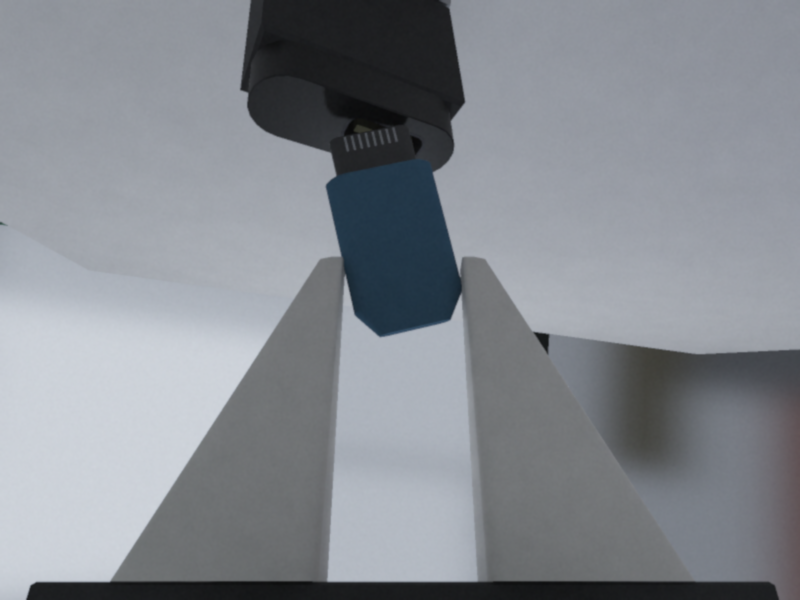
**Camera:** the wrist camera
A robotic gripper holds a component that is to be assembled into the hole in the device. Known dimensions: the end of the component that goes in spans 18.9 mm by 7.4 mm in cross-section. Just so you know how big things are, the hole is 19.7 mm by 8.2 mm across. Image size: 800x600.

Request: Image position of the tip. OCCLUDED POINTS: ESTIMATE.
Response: [368, 137]

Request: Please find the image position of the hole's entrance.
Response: [383, 139]

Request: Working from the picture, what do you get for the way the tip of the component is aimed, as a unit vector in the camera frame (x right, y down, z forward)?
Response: [-0.23, -0.96, 0.16]

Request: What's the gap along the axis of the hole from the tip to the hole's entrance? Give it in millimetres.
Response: 3.8 mm

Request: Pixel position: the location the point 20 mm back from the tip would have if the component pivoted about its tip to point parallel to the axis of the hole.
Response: [371, 205]

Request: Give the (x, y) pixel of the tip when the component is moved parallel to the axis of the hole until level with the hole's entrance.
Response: [368, 126]

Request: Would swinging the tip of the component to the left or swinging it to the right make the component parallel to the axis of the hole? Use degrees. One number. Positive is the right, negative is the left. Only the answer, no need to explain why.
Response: 10

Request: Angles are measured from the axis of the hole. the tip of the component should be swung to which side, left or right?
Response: right

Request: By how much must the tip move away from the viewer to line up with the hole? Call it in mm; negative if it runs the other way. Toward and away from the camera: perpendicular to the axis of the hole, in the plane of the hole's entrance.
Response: 4.6

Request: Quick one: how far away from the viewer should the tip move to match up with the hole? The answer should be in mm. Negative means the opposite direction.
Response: 4.6

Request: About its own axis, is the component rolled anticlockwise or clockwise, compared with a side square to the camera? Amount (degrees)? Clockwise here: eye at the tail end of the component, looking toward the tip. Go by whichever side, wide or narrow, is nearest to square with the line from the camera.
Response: clockwise, 6°

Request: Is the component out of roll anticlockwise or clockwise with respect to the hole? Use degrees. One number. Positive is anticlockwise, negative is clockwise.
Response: 28

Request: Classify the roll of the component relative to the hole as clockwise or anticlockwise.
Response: anticlockwise

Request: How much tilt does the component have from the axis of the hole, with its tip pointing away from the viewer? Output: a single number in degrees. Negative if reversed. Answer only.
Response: -19

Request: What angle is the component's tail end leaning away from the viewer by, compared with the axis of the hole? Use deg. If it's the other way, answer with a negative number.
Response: 19
